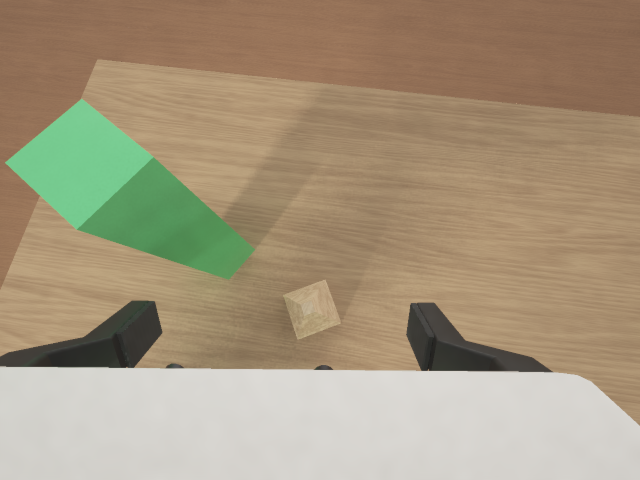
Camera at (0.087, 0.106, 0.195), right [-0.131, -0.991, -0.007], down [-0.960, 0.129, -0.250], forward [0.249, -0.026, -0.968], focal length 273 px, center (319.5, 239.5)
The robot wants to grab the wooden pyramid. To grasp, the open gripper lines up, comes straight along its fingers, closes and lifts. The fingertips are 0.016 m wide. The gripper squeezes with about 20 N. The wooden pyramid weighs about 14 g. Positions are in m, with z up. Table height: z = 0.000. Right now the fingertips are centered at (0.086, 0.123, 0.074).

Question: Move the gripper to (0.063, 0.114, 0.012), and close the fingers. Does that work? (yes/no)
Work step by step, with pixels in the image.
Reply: Open fingertips: (229, 350) and (398, 351)
Their height above the table: 0.012 m
Way in: clear.
Between the pads: nothing. They close 0.005 m short of it.
Answer: no
